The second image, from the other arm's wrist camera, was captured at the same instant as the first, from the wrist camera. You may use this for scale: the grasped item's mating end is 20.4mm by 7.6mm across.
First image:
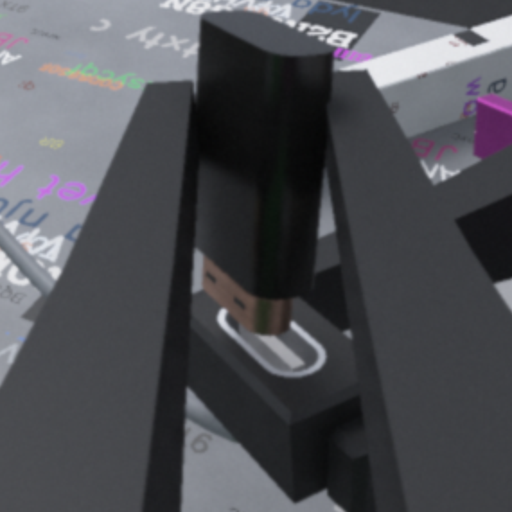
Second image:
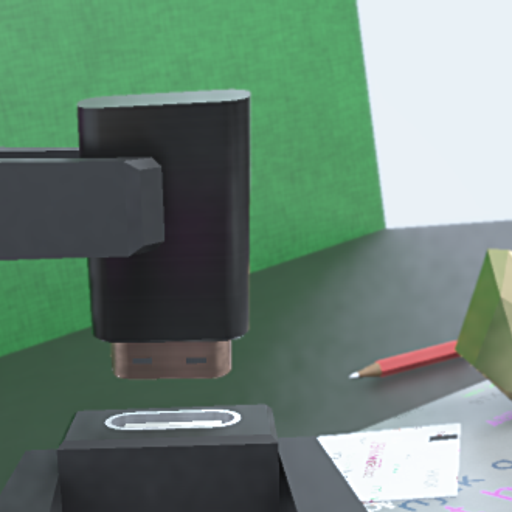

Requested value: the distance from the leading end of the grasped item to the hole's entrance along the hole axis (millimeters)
7.6 mm
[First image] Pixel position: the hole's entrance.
[270, 336]
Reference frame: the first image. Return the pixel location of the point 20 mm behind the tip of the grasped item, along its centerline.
[253, 187]
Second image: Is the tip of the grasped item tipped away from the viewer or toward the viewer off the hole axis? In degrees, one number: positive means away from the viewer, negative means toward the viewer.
10
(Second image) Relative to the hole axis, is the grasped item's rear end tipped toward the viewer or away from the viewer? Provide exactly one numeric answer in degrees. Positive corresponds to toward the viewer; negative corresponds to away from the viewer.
10
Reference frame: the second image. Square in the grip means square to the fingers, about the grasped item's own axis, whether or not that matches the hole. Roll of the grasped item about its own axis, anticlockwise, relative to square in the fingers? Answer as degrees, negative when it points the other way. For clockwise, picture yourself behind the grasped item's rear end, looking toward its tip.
30
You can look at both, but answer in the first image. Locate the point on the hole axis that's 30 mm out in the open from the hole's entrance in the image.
[258, 170]
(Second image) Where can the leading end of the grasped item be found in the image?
[171, 370]
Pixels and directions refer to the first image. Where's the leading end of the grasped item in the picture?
[244, 305]
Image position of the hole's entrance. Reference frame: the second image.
[172, 419]
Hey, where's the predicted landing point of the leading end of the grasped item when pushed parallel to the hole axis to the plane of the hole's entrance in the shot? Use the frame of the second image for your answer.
[172, 412]
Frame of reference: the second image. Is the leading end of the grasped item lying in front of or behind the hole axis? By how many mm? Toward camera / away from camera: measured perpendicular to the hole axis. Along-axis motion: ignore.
behind, 4.3 mm
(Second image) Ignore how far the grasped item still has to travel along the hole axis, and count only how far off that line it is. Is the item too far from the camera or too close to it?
Too far from the camera, by 4.3 mm.
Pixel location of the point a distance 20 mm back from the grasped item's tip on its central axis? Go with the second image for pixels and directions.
[167, 257]
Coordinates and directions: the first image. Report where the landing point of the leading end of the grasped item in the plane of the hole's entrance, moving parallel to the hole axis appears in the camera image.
[247, 345]
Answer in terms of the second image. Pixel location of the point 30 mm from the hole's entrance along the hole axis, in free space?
[164, 241]
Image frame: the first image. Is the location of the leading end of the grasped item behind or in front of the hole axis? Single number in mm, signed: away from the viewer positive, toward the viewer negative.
-2.2
